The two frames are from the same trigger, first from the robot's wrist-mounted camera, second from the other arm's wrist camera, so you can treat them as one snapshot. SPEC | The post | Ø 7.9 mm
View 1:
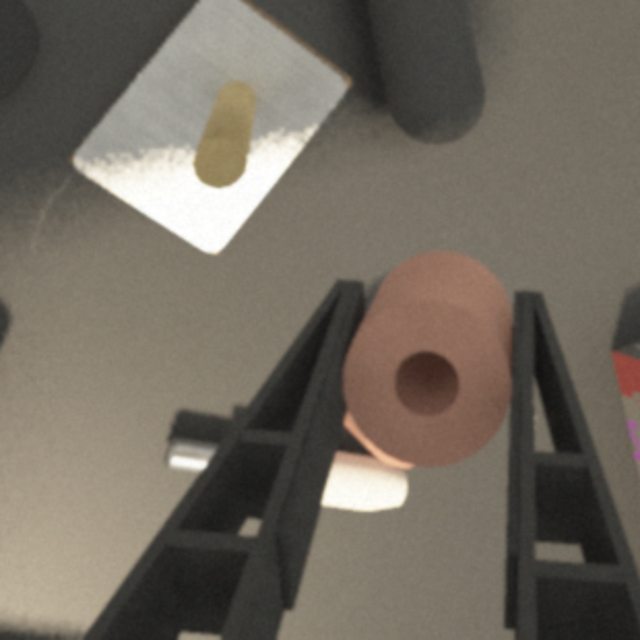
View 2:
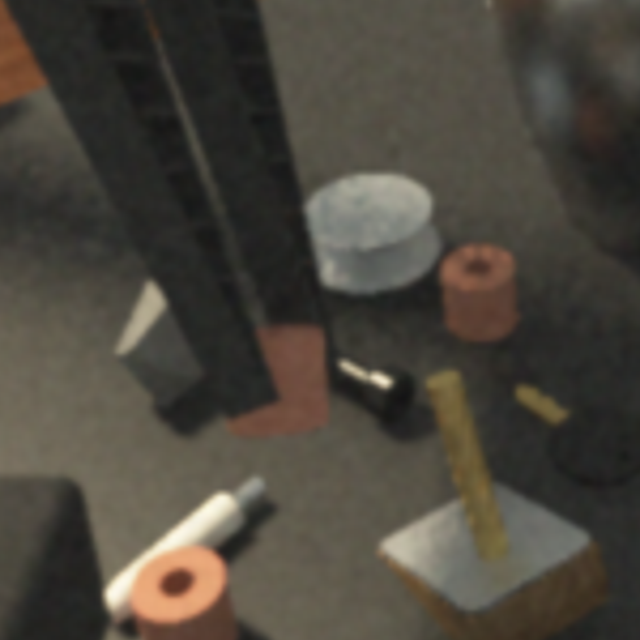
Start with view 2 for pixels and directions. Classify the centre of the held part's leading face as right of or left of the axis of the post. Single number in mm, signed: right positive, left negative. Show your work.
Leading end at (277, 425), post at (442, 379)
Gap along the axis ≈ 8.6 mm
Pushed straight on, it lands at (289, 461)
Its miss has a component of 170.5 px left
Scale that way ≈ 4.57 px/mm
Offset = 170.5 / 4.57 = 37.3 mm
Answer: -37.3
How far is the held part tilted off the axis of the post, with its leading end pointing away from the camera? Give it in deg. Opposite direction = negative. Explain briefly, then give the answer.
If it were straight, the held part would be seen about 67° from end-on
It's seen about 79° from end-on
Its tail end leans 79 - 67 = 12° away from the camera, so its leading end points towards the camera
Answer: -12
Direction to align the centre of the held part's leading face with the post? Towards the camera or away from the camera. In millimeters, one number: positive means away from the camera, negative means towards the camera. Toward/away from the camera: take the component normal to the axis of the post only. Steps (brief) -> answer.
View 2: leading end at (277, 425), post at (442, 379)
View 1: leading end at (442, 320), post at (220, 164)
Let g be the gap along the axis, d the offset away from view 2's camera, and s the offset to the right in view 2
s ≈ -37.3 mm
In view 2 it looks 0.9 mm out along the axis: 0.92 g + 0.4 d + 0.02 s = 0.9
In view 1 it looks 37.4 mm across the axis (right is positive): -0.69 d - 0.72 s = 37.4
Solving: g = 8.4 mm, d = -15.3 mm
Answer: 15.3
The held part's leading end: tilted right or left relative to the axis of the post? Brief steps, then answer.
Leading end at (277, 425)
10 mm back along its center line: (274, 379)
If it were straight, that would be at (263, 384)
The difference has a component of 11.3 px right
At about 4.82 px/mm, that's 11.3 / 4.82 = 2.3 mm
Its tail end leans asin(2.3 / 10) = 13° that way, so its leading end points left
Answer: left
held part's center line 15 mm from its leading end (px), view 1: (430, 366)
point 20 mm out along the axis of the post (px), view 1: (208, 210)
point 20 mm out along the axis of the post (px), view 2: (419, 300)
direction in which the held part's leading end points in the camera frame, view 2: [0.06, 1.00, 0.03]
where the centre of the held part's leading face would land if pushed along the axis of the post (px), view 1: (431, 294)
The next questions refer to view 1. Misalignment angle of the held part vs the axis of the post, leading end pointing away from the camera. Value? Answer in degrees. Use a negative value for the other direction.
8
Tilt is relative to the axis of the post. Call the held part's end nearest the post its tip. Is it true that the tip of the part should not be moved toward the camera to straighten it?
No
